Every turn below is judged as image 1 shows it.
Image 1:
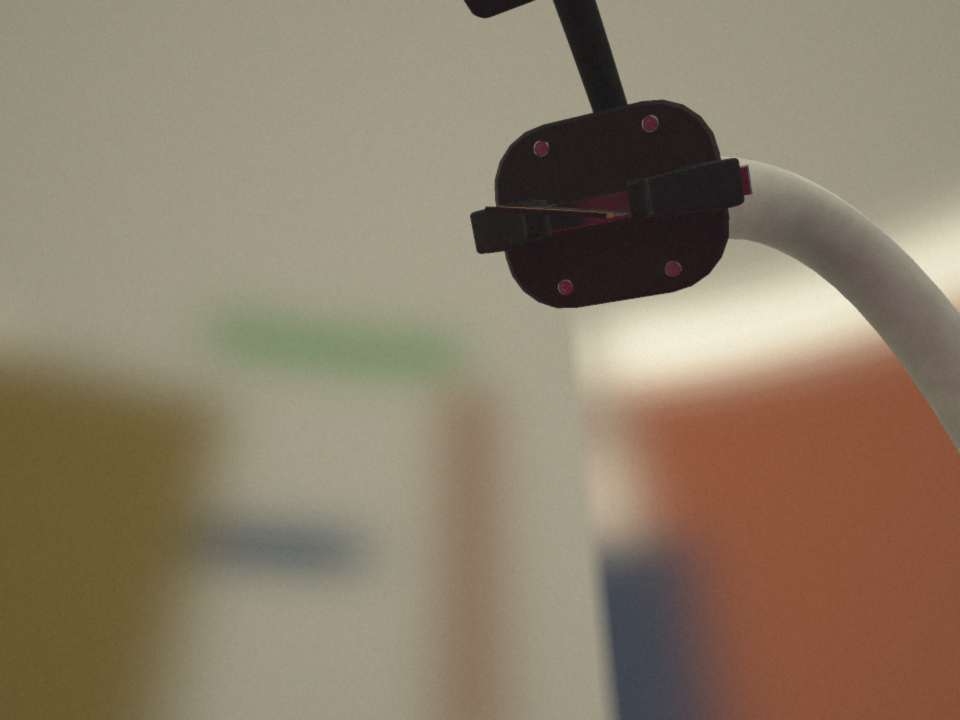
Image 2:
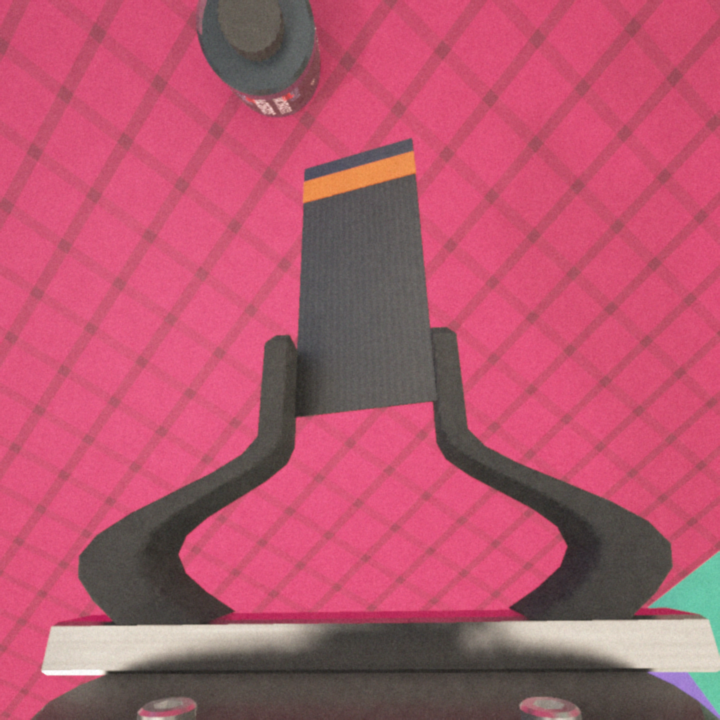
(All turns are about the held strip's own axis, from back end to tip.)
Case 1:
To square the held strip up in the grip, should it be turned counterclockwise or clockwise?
counterclockwise

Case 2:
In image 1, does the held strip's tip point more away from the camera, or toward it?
toward
